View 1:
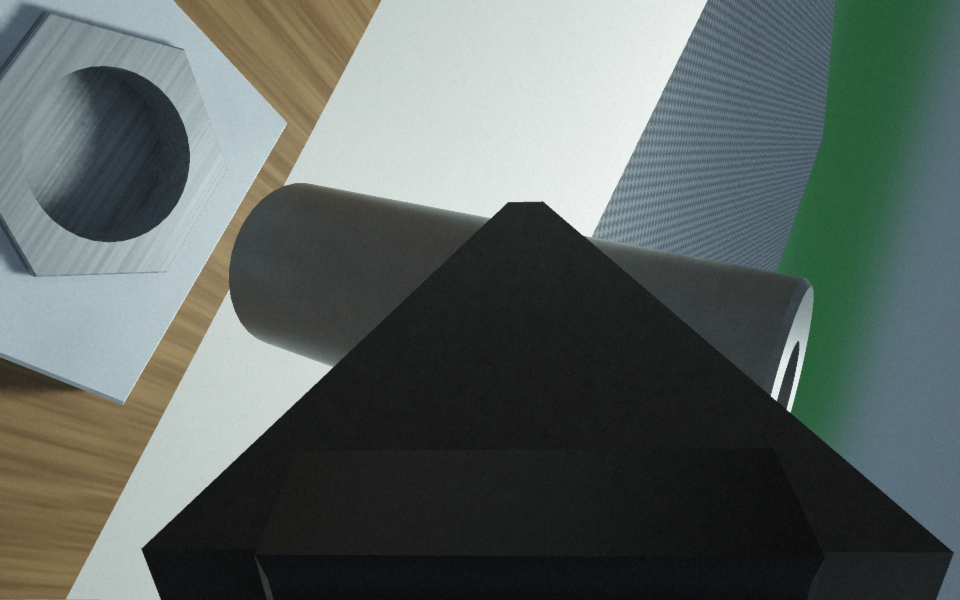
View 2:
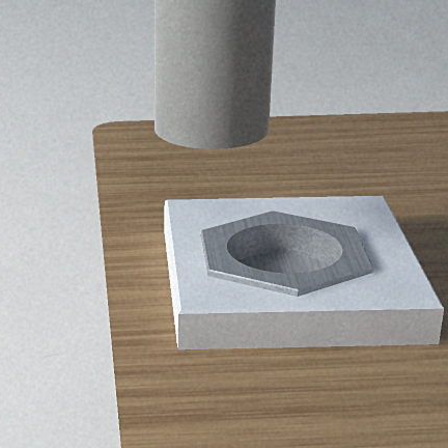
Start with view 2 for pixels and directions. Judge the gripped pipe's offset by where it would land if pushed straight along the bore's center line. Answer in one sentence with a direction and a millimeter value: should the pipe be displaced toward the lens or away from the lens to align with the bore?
It should be displaced 2.1 mm toward the lens.

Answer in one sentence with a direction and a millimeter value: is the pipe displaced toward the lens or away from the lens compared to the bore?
It is displaced 2.1 mm away from the lens.

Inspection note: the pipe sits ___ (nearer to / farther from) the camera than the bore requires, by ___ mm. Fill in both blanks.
Farther from, 2.1 mm

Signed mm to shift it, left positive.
-24.8 mm
